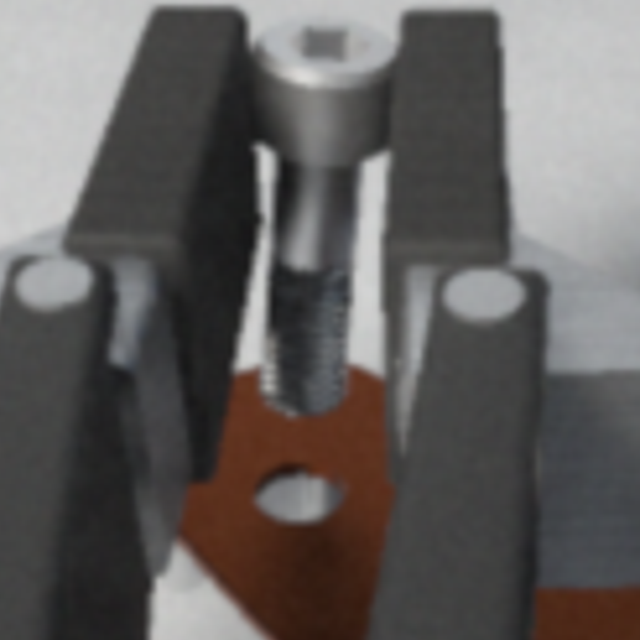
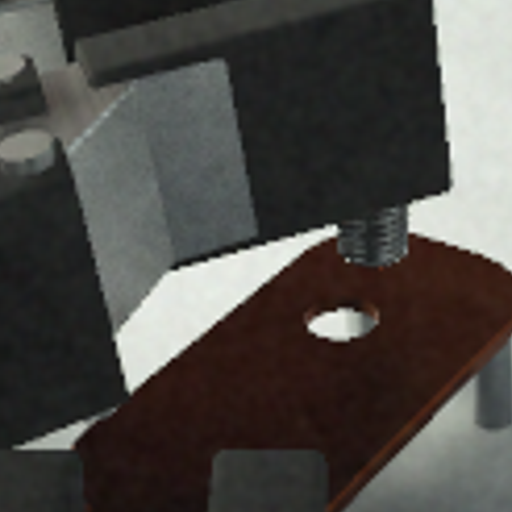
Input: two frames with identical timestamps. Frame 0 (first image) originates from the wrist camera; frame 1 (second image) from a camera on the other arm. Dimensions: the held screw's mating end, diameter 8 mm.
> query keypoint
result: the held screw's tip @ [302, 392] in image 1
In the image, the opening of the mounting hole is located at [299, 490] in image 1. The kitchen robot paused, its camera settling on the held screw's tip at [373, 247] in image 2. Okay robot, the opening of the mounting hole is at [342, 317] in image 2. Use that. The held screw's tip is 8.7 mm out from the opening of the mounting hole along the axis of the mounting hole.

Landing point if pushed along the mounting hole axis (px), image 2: [375, 311]
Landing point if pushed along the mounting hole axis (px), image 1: [307, 463]
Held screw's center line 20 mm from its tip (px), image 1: [315, 210]
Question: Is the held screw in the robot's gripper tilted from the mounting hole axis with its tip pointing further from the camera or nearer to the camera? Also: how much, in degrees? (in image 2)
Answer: Further, 6.0°
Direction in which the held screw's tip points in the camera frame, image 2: [0.03, 0.79, 0.61]
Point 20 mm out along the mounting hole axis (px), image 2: [333, 165]
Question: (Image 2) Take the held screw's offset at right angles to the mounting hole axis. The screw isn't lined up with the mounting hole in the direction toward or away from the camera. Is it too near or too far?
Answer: Too far
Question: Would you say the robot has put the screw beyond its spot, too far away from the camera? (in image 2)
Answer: Yes
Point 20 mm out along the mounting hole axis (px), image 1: [286, 317]
